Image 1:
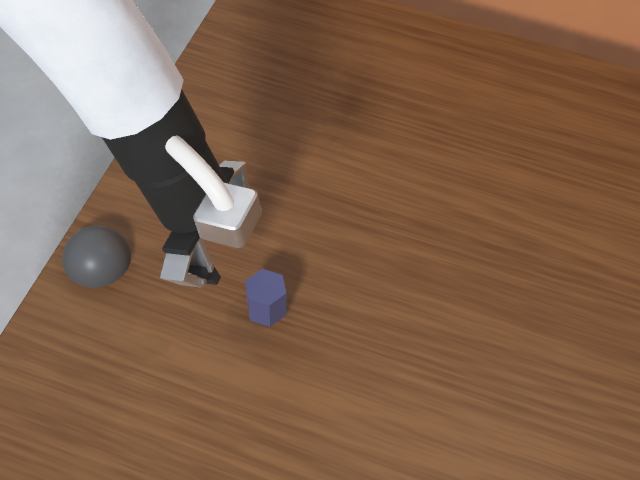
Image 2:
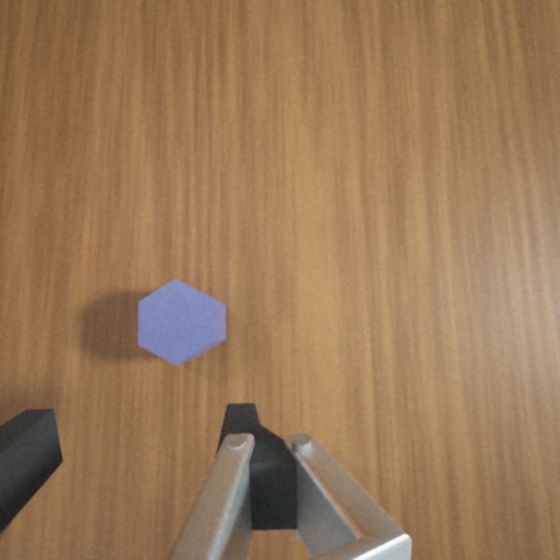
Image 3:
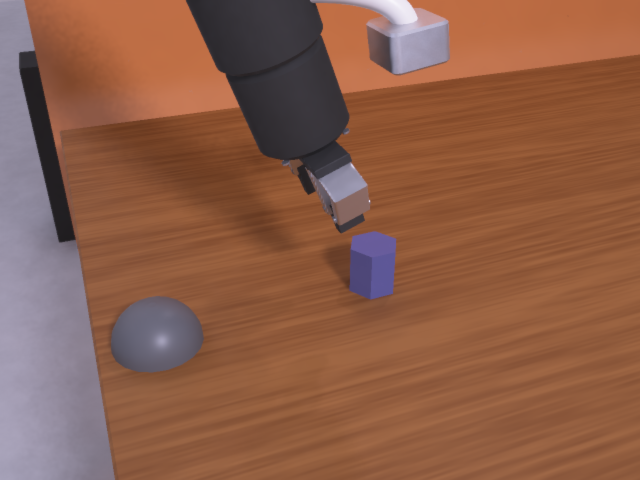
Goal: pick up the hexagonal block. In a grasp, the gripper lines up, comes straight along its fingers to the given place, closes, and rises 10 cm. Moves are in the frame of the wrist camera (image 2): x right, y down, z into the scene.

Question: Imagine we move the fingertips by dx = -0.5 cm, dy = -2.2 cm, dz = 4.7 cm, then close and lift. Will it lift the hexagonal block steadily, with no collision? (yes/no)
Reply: yes

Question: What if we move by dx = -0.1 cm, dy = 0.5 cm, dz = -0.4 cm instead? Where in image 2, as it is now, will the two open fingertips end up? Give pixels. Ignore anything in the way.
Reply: (47, 461) and (223, 456)

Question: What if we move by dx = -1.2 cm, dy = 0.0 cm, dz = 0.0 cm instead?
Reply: (16, 436) and (186, 431)

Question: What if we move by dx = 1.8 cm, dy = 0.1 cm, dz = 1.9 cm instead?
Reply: (146, 413) and (287, 409)

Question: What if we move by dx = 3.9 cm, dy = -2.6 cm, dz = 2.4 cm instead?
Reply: (208, 333) and (343, 329)
